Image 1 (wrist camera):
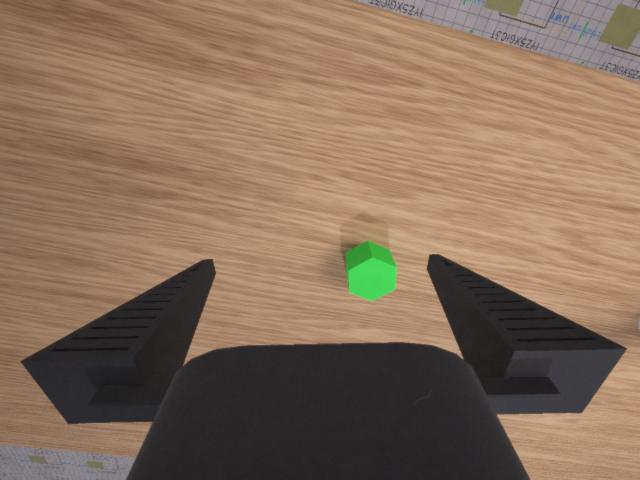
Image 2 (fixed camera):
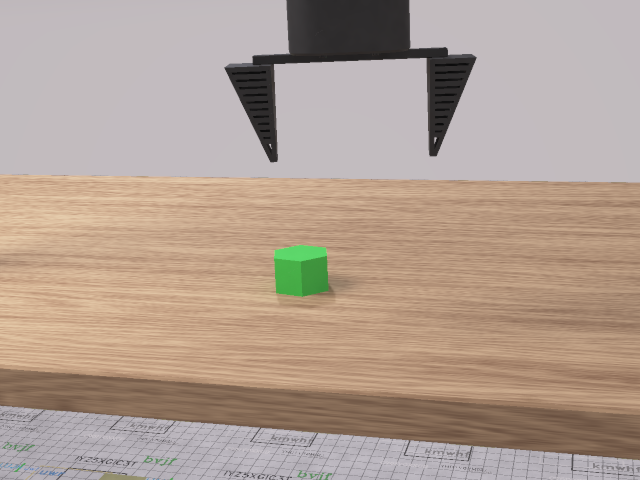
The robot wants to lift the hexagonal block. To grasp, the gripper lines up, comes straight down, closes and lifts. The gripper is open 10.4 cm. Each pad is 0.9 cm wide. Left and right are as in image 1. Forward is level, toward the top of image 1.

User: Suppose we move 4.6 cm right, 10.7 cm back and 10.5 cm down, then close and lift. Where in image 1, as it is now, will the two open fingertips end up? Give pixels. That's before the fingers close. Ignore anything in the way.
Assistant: [313, 295] and [421, 293]

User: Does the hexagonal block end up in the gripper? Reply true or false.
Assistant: false

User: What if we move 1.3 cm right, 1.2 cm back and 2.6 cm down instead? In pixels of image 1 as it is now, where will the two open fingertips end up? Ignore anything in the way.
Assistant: [254, 258] and [432, 254]

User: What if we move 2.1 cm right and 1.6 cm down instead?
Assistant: [262, 248] and [457, 244]
